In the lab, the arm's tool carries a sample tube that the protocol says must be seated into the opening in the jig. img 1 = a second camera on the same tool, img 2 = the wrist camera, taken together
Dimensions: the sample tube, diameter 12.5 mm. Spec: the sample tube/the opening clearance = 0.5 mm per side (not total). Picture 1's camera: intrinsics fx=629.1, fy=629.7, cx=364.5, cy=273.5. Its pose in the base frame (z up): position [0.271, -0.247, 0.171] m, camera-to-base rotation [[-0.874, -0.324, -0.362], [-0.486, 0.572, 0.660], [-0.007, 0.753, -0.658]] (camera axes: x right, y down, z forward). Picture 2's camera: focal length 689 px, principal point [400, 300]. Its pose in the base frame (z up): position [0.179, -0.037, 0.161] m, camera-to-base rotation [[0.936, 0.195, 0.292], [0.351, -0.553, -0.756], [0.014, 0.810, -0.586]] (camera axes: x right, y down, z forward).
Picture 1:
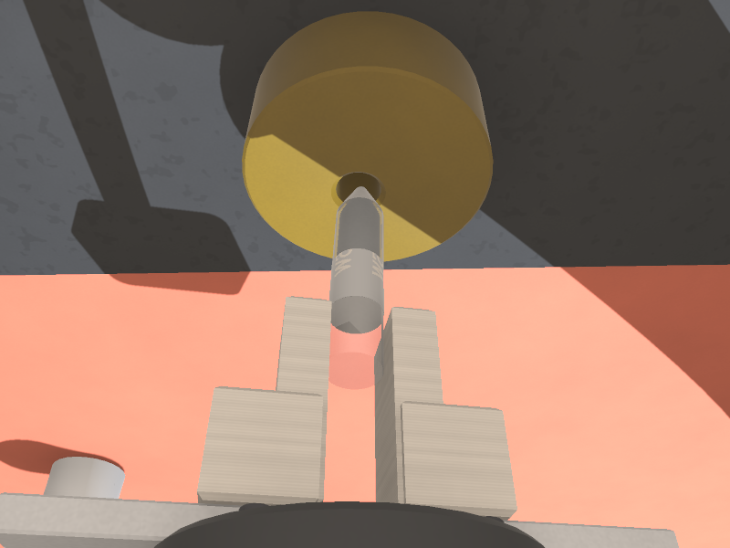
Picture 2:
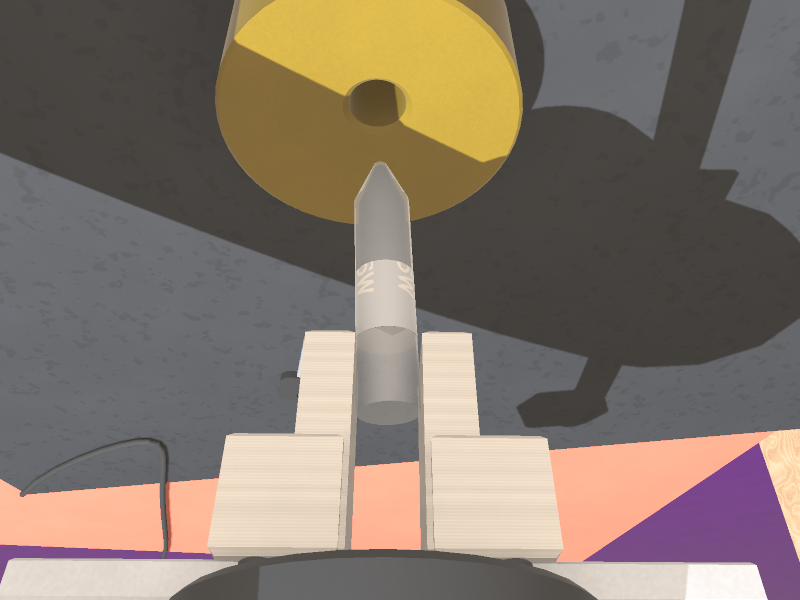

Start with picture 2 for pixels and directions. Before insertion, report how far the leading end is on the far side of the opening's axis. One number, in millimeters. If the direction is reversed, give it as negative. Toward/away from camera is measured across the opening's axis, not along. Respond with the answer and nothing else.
9.3
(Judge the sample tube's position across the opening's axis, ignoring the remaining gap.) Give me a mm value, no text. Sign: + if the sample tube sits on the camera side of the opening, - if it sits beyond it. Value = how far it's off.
-9.3
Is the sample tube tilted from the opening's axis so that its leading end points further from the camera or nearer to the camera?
nearer
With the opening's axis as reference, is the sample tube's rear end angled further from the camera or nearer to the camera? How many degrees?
further, 5°
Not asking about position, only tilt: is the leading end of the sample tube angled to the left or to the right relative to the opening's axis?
left
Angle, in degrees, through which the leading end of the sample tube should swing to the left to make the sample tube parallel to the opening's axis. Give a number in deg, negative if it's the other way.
-2
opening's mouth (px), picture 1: [358, 193]
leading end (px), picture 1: [361, 191]
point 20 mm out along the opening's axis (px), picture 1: [357, 241]
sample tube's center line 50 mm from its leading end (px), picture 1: [355, 326]
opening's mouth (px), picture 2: [377, 107]
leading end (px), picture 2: [380, 165]
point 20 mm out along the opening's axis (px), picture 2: [377, 167]
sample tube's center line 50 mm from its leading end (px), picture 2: [387, 355]
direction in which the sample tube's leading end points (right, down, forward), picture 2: [-0.04, -0.86, 0.51]
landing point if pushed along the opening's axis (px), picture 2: [380, 138]
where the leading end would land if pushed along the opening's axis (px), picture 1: [361, 168]
